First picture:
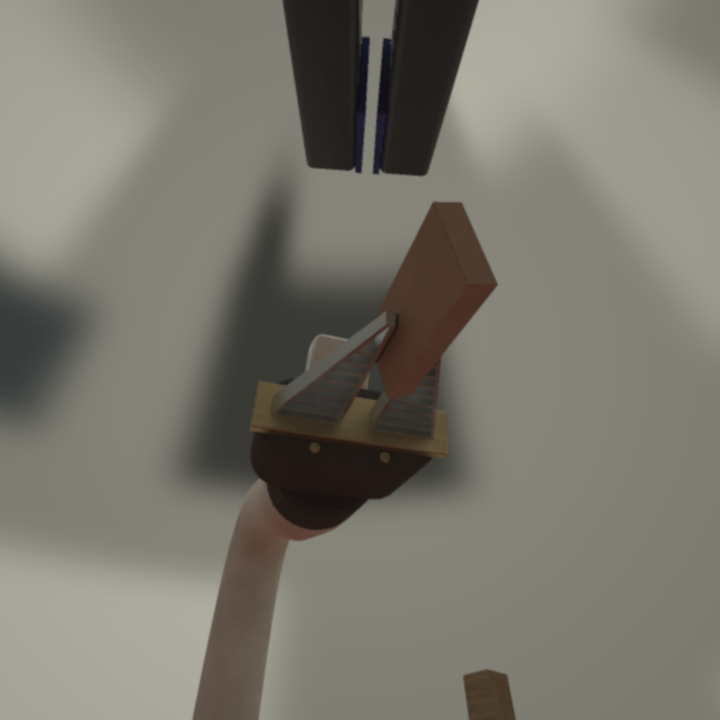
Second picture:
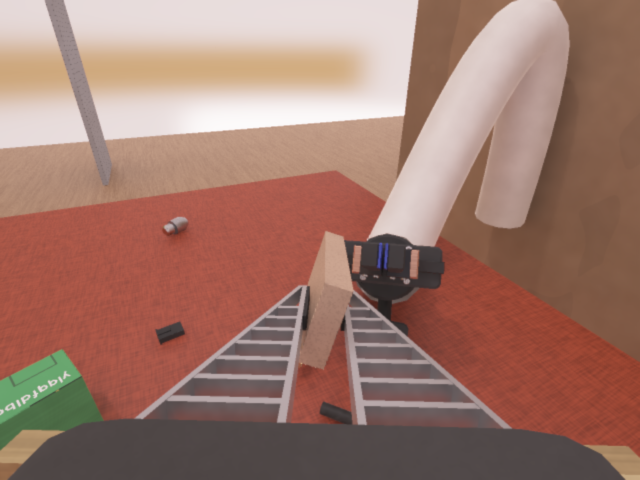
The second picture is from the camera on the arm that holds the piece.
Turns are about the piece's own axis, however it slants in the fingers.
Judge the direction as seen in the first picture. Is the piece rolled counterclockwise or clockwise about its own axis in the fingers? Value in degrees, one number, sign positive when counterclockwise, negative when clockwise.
17
